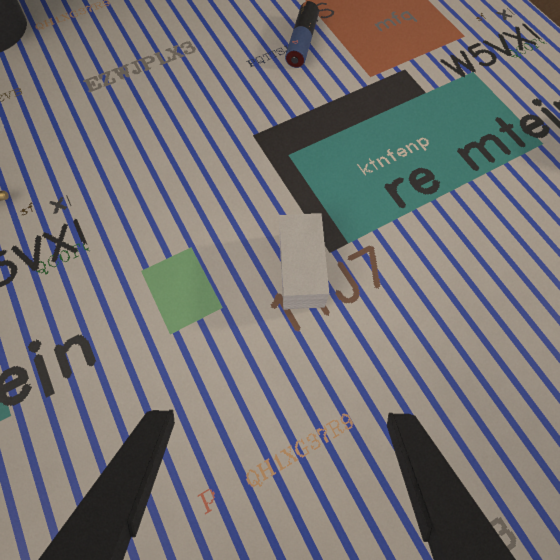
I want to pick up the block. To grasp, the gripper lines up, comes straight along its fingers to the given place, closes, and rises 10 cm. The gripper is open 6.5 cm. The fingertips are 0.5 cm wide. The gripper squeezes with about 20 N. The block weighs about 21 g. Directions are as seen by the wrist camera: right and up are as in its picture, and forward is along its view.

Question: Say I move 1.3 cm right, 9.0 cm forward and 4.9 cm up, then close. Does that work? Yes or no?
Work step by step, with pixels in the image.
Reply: Open fingertips: (243, 265) and (366, 266)
Their height above the table: 1.4 cm
Way in: clear.
The fingers overlap it by 1.4 cm from their tips.
Width at the pads: 2.2 cm
Once gripped, the pads press on it head-on.
Weight: about 21 g
Center of mass: (302, 261)
The pads can hold that.
Answer: Yes

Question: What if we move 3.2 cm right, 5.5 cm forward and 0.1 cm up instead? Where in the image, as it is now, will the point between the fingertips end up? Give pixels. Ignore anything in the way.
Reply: (352, 372)

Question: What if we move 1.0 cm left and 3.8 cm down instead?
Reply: (246, 542)

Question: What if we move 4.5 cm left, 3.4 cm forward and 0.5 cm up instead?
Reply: (164, 375)

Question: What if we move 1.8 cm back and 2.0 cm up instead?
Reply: (280, 362)
